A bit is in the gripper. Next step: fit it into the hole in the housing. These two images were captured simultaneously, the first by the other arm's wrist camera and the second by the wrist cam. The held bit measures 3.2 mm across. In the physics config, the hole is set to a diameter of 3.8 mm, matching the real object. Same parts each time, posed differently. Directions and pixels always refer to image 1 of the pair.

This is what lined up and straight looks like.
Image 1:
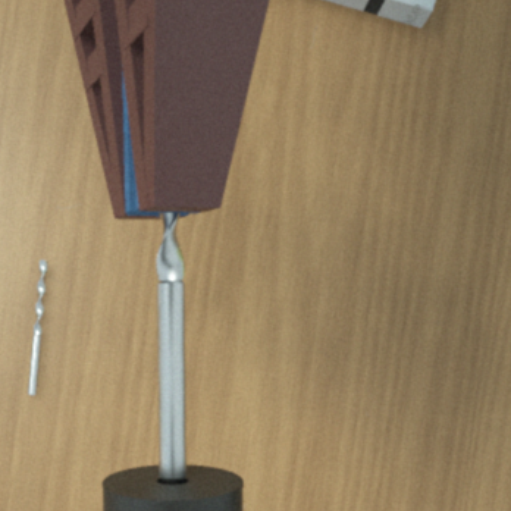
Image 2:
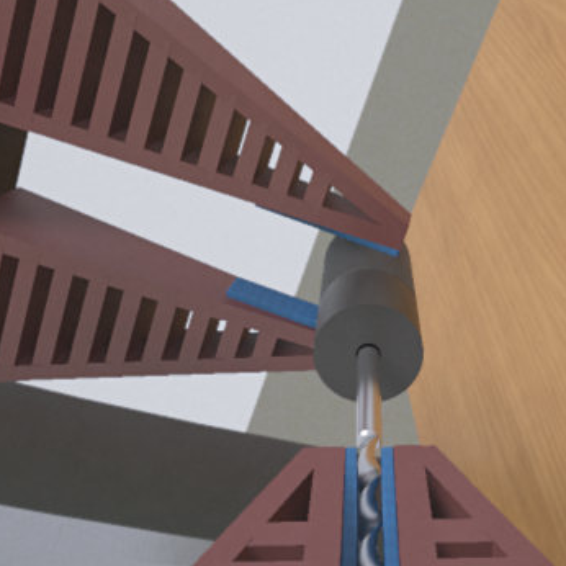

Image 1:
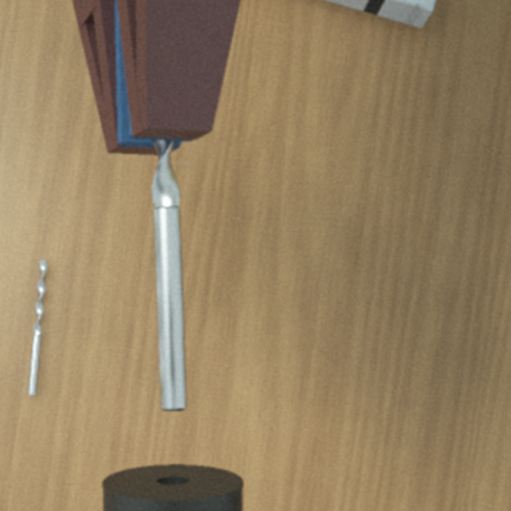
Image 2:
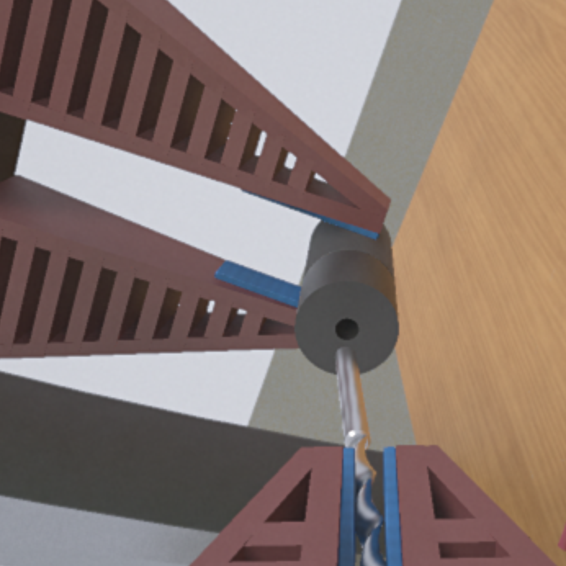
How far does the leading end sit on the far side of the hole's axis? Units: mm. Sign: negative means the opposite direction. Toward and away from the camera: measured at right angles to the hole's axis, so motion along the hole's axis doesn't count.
0.0
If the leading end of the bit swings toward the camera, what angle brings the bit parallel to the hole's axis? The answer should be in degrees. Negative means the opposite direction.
-4.8
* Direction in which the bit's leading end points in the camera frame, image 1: [0.04, 0.99, 0.10]
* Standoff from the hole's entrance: 8.3 mm

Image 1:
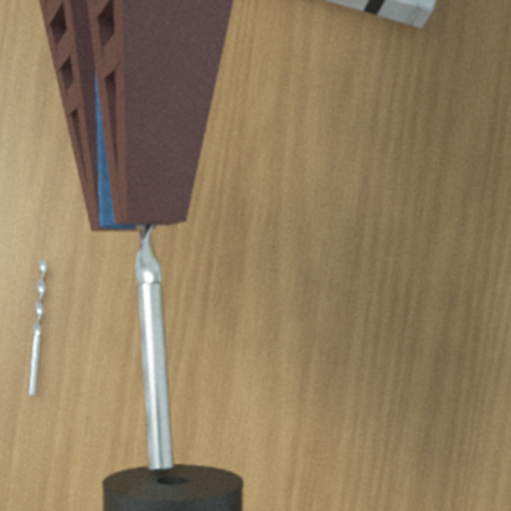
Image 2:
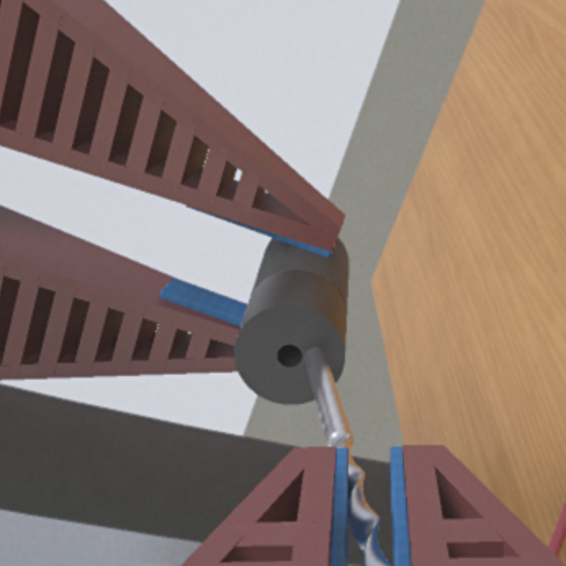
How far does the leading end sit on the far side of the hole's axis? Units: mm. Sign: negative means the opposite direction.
3.4
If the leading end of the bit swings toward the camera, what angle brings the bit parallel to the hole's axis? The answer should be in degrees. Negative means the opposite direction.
-11.0
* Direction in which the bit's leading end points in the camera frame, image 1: [0.06, 1.00, 0.00]
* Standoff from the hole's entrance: 0.4 mm

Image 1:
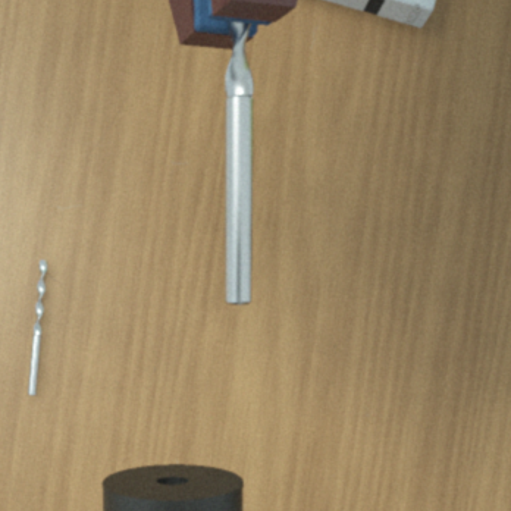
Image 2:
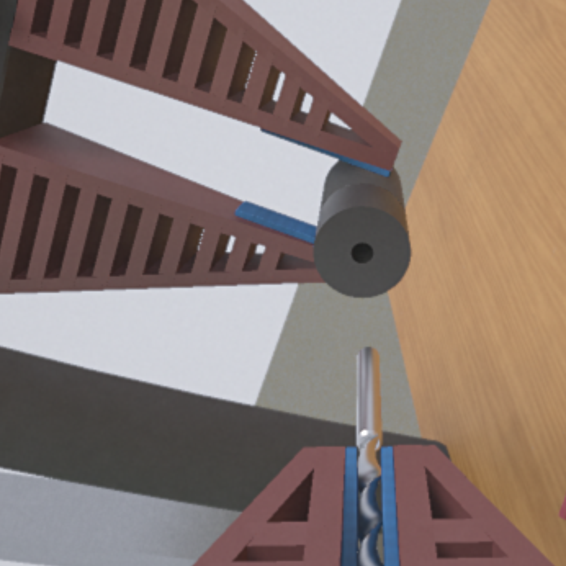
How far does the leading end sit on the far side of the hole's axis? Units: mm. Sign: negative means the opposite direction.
4.0
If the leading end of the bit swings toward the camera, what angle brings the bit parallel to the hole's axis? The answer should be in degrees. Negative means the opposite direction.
0.0
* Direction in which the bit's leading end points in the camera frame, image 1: [0.01, 0.98, 0.19]
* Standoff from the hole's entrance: 20.1 mm

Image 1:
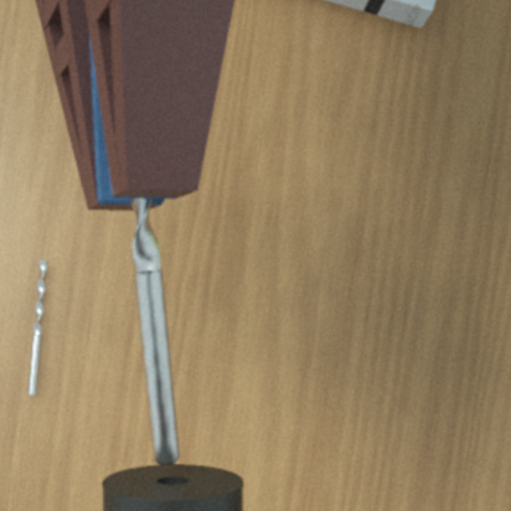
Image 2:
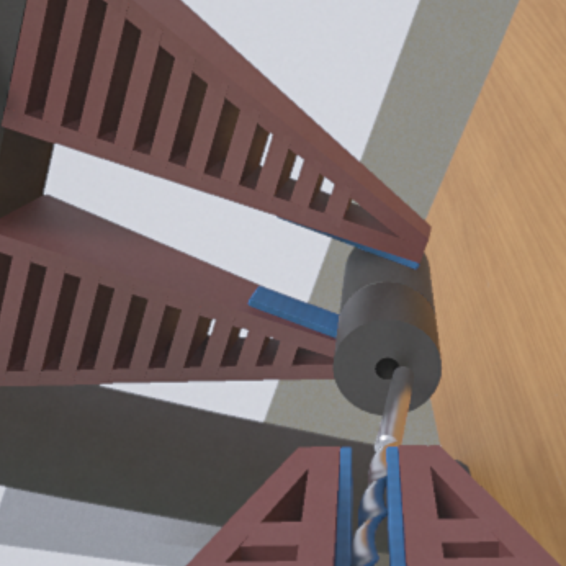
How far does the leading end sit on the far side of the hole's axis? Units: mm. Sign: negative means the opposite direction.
2.3
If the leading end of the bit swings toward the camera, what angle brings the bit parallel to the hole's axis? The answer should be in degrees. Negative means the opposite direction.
8.1
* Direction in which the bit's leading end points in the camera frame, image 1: [0.09, 0.94, 0.32]
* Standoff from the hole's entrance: 1.8 mm
